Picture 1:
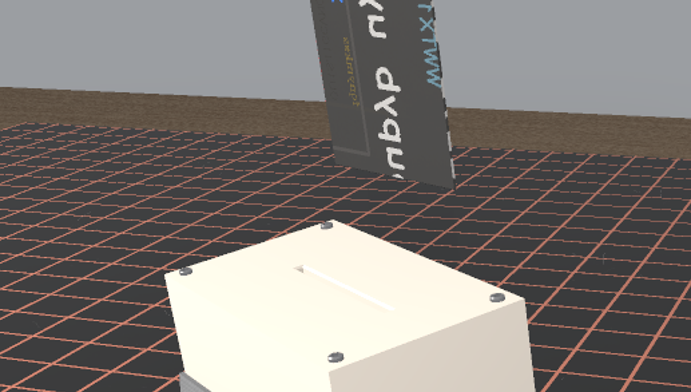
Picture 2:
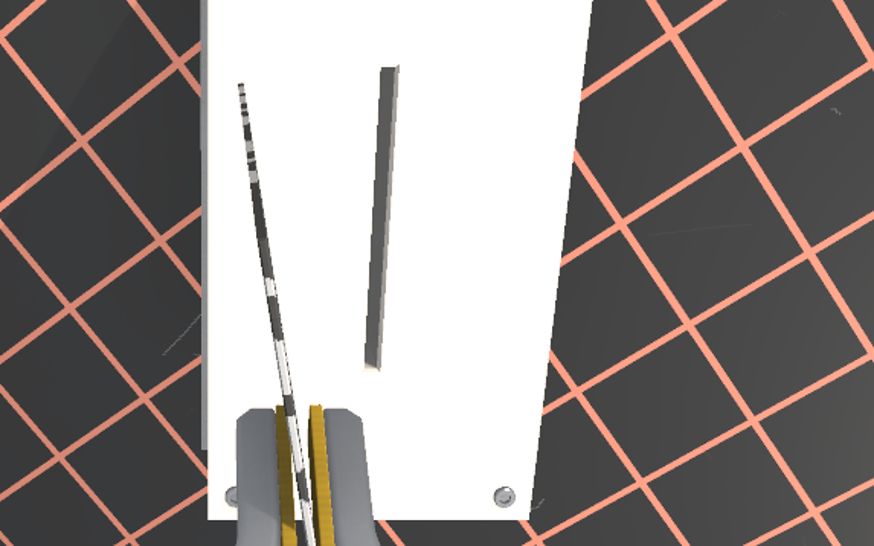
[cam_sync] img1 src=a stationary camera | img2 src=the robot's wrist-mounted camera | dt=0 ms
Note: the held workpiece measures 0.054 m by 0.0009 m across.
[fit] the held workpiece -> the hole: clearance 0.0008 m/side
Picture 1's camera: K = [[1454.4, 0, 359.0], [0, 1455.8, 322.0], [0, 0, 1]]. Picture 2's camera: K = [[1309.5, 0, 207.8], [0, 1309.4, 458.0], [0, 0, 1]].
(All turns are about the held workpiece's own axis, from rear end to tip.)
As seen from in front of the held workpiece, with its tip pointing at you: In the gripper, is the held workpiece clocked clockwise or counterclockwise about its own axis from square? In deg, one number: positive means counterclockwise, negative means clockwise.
-10
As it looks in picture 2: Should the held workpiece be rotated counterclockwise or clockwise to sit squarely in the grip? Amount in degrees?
clockwise, 10°
